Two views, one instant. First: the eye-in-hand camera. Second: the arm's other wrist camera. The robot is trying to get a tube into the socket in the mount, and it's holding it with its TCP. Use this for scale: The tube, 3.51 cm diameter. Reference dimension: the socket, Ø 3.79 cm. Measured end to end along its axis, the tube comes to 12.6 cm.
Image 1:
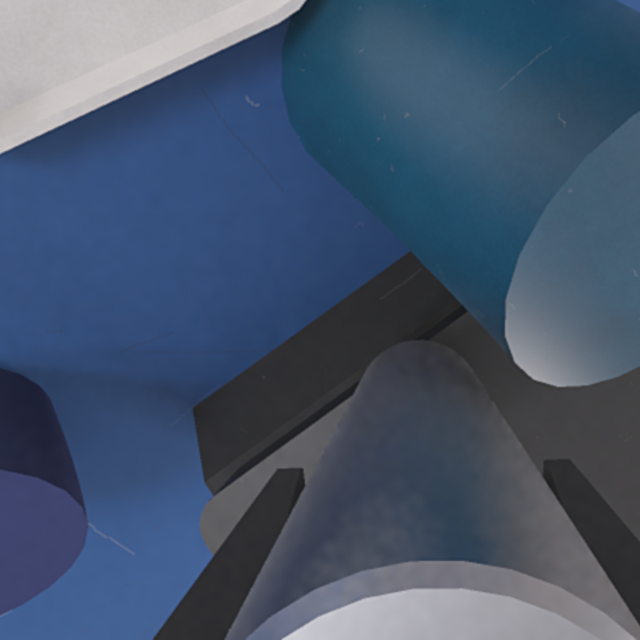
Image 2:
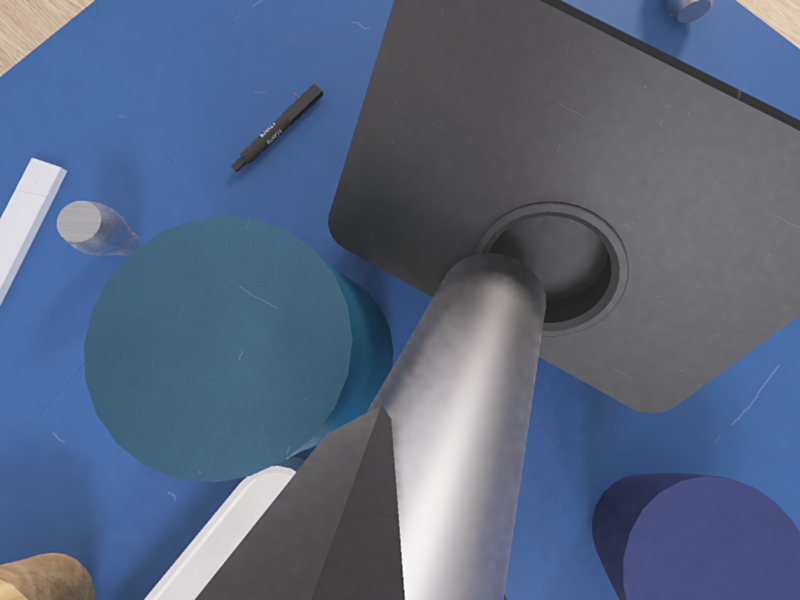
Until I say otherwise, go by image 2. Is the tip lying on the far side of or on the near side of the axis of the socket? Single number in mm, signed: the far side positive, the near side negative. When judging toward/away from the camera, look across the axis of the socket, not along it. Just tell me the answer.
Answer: 12.5
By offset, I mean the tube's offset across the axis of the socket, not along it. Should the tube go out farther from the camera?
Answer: No
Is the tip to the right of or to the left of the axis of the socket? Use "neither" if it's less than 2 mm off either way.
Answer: Left
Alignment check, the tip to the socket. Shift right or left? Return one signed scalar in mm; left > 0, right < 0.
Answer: -14.7
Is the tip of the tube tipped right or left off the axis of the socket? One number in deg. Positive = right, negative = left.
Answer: 1
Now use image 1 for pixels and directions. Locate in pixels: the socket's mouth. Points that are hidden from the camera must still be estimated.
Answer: (427,473)
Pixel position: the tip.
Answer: (419,403)
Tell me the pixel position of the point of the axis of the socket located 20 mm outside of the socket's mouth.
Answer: (428,503)
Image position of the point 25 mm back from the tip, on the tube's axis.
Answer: (420,426)
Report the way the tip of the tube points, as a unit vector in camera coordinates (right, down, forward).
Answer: [0.01, 0.08, 1.00]
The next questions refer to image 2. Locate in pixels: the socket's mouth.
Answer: (544,276)
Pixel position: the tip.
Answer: (491,300)
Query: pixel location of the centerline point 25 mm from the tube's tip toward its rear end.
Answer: (476,343)
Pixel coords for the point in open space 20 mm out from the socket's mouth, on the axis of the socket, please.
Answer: (540,309)
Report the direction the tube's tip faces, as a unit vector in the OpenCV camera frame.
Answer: [0.35, -0.51, 0.79]
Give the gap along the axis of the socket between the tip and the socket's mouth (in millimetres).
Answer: 0.5 mm
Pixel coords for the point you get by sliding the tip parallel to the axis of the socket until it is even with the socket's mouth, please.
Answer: (491,299)
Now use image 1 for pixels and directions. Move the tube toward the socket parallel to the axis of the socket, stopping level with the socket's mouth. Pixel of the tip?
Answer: (419,402)
